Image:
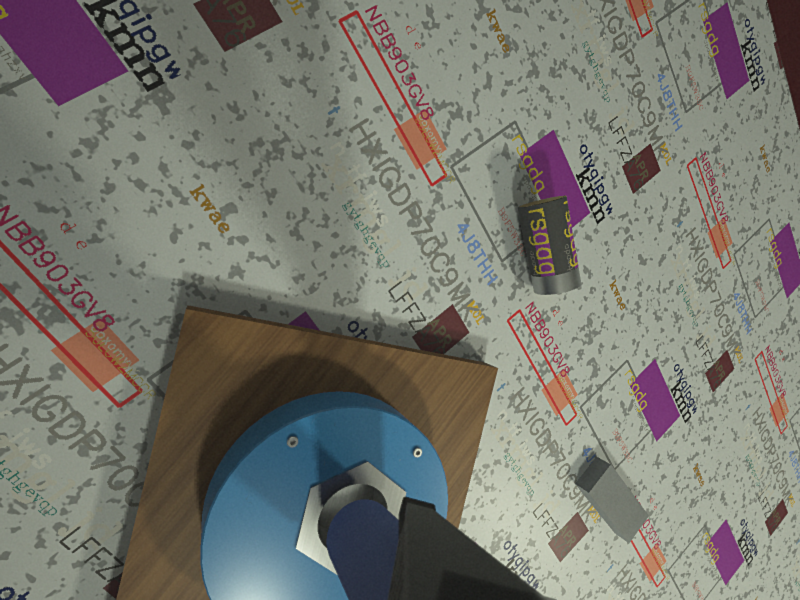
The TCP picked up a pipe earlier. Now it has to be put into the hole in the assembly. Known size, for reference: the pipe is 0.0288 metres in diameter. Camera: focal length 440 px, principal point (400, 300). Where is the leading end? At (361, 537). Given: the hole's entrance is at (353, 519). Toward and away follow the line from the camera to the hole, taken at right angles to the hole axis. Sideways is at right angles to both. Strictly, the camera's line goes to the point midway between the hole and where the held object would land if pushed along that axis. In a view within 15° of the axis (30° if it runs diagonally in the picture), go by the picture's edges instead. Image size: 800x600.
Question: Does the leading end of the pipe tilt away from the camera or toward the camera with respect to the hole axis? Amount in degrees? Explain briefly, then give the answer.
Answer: Leading end at (361, 537)
30 mm back along its center line: (381, 563)
If it were straight, that would be at (388, 589)
The difference has a component of 21.8 px toward the camera
At about 2.38 px/mm, that's 21.8 / 2.38 = 9.2 mm
Its rear end leans asin(9.2 / 30) = 18° that way, so its leading end points away from the camera
Answer: Away, 18°

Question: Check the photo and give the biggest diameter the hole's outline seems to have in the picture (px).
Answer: 78 px

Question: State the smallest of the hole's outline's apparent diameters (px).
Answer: 61 px

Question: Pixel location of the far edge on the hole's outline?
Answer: (367, 546)

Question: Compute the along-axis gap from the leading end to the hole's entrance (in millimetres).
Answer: 13.1 mm

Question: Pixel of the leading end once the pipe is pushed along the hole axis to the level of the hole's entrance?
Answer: (352, 519)

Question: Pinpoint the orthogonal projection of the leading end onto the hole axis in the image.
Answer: (363, 537)
